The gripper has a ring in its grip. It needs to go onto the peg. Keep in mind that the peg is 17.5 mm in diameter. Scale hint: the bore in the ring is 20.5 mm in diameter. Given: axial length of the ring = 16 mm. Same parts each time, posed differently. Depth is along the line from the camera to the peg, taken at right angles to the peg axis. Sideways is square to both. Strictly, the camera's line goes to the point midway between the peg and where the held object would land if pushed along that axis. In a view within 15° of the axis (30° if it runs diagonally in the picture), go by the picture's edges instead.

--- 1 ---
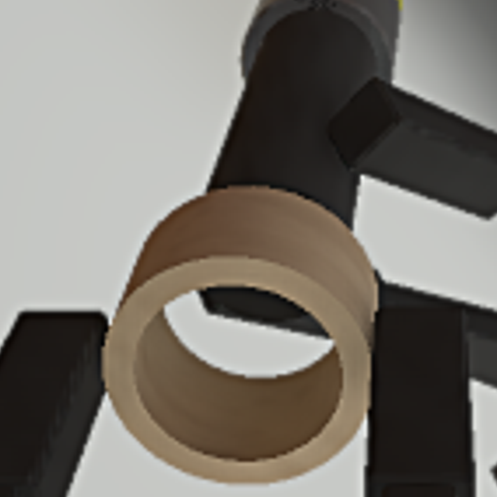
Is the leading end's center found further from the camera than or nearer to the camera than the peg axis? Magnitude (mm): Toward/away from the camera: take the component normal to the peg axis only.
3.7 mm further
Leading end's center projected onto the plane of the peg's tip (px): (259, 281)
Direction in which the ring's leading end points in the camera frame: [0.01, -0.48, 0.88]

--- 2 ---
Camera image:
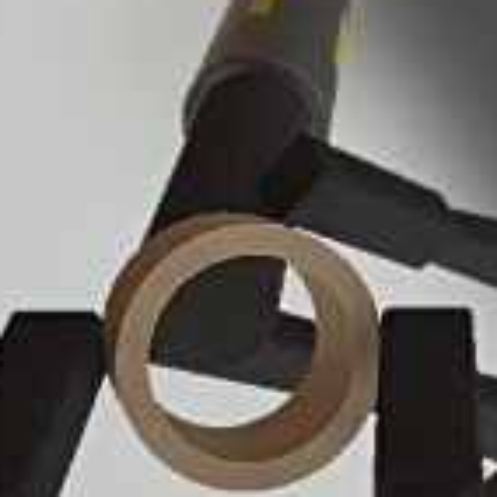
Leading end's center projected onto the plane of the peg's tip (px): (233, 302)
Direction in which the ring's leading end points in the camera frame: [-0.30, -0.12, 0.95]

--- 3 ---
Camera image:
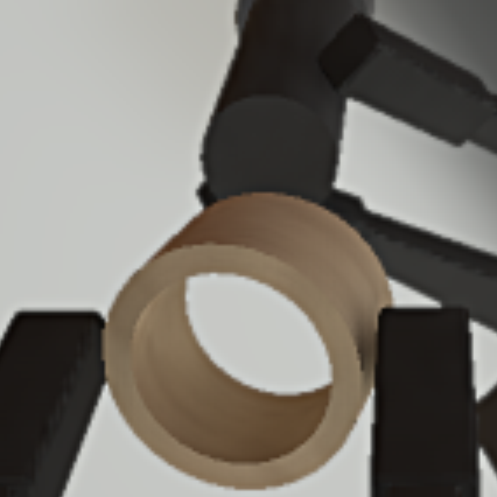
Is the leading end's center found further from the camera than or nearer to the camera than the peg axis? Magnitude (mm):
3.6 mm further
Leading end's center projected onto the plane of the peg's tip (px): (297, 193)
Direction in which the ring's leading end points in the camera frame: [0.20, -0.37, 0.91]

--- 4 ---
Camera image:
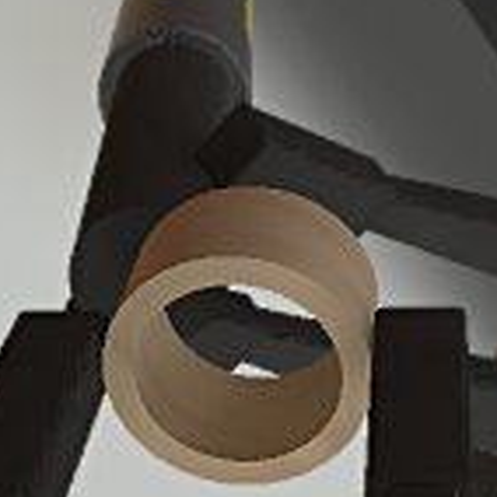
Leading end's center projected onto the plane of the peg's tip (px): (256, 278)
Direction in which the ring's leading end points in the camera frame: [0.02, -0.48, 0.88]

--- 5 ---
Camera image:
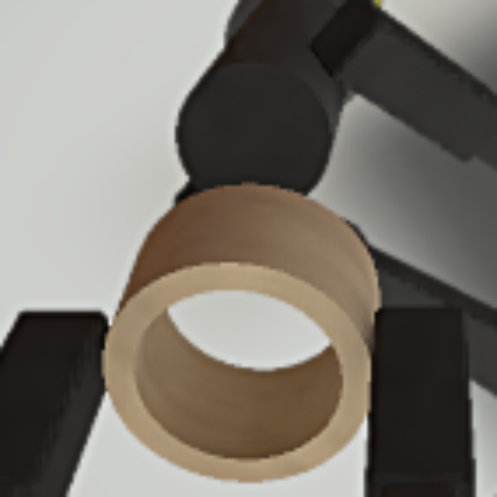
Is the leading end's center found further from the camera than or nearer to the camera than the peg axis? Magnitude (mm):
12.9 mm further
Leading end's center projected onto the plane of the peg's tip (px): (266, 262)
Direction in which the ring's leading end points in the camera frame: [0.02, -0.53, 0.85]

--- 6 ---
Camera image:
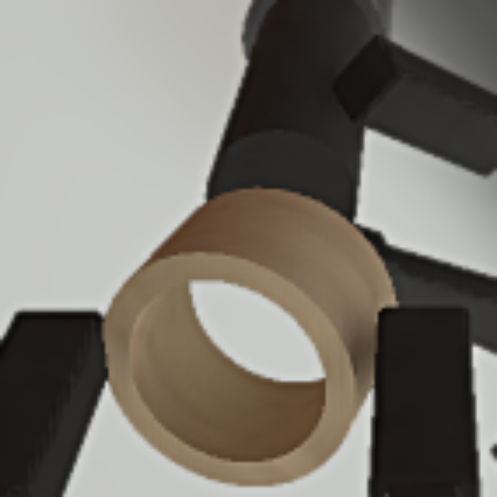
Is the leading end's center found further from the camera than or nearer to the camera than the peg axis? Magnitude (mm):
5.5 mm further
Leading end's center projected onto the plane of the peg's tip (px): (289, 246)
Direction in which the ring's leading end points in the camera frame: [0.25, -0.45, 0.86]

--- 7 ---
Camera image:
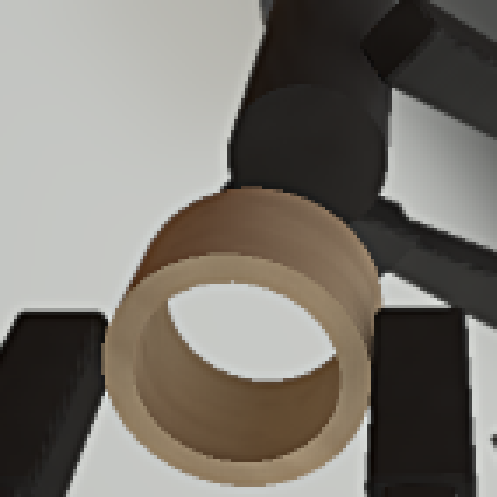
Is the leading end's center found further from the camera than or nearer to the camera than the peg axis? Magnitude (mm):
14.0 mm further
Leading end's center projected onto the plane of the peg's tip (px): (267, 268)
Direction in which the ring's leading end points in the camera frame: [0.06, -0.46, 0.89]

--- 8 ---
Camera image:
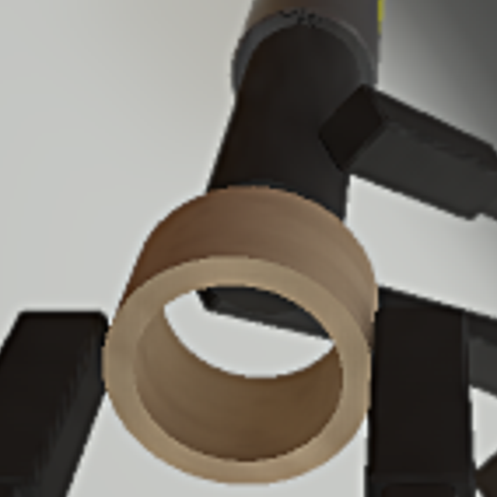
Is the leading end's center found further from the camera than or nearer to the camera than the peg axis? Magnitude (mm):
0.0 mm
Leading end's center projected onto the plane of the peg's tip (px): (266, 249)
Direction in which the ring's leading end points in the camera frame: [0.01, -0.48, 0.88]
